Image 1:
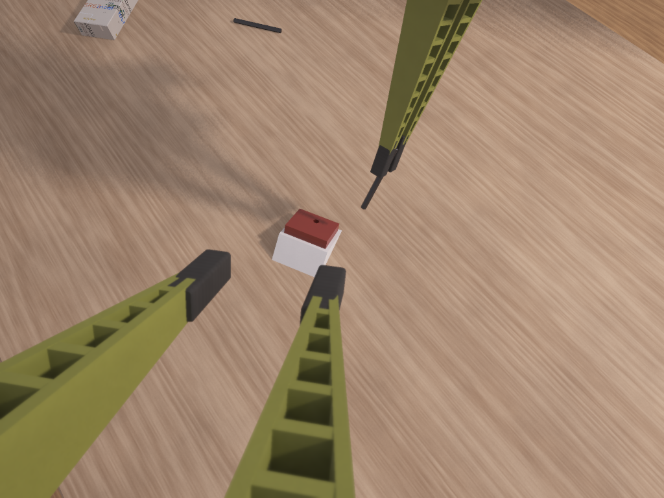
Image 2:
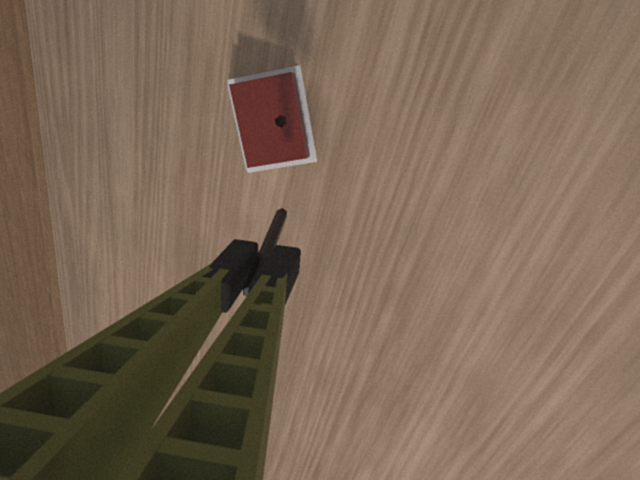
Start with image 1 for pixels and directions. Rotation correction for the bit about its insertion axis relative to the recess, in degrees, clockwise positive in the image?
-15.6
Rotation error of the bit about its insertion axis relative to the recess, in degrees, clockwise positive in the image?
+15.6
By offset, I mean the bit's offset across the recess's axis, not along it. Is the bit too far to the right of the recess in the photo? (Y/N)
Y
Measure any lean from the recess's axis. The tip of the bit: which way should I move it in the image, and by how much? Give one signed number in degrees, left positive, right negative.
-10.9°
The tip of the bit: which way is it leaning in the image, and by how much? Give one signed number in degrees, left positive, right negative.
10.9°
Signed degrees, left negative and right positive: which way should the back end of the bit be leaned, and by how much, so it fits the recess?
-10.9°
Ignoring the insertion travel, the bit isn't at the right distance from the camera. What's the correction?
Move it farther from the camera.
